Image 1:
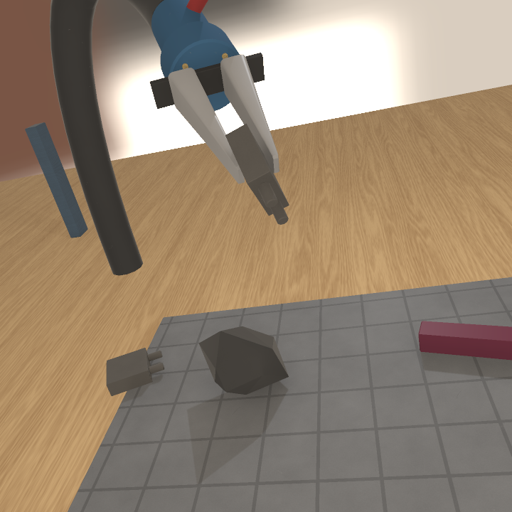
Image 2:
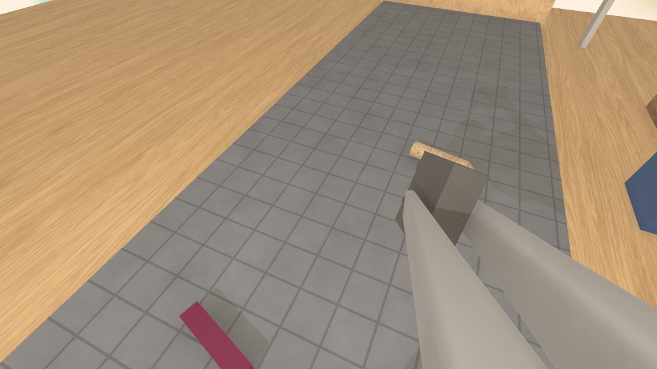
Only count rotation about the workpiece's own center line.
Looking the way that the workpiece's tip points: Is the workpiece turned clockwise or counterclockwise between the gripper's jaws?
clockwise
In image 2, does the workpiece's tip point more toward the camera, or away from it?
away
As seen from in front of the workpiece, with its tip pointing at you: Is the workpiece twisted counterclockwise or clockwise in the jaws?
counterclockwise
